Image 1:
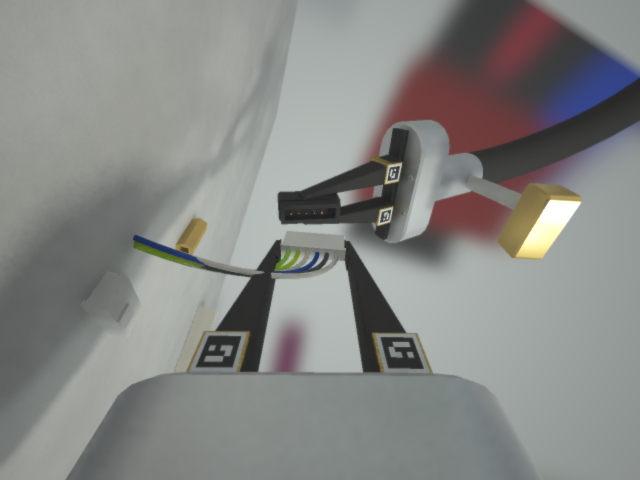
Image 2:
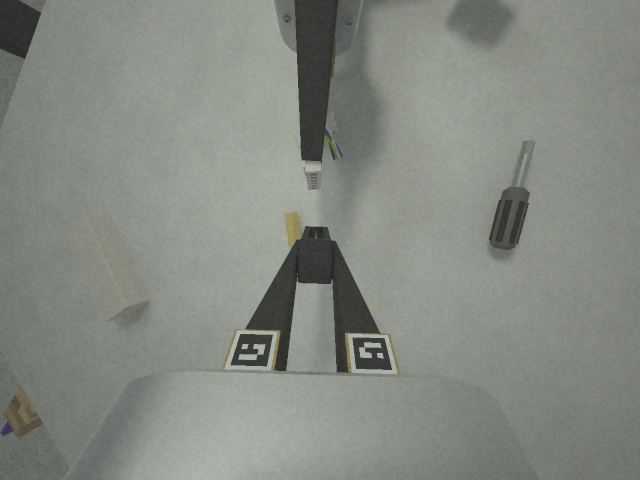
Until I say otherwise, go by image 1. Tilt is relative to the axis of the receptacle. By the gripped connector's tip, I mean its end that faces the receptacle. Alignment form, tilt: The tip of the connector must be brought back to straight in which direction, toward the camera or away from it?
The tip must be brought back 2.5° away from the camera.
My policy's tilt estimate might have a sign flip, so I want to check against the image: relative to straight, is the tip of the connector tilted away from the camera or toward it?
The tip is tilted toward the camera.
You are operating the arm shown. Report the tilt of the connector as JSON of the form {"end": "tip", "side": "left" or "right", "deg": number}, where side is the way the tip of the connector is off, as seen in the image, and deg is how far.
{"end": "tip", "side": "right", "deg": 14.6}
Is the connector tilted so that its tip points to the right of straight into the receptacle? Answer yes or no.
yes
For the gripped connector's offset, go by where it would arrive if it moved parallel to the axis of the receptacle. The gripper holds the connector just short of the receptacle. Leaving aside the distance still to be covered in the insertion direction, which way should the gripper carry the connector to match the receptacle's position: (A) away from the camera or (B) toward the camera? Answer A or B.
B
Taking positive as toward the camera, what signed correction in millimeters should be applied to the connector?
+2 mm
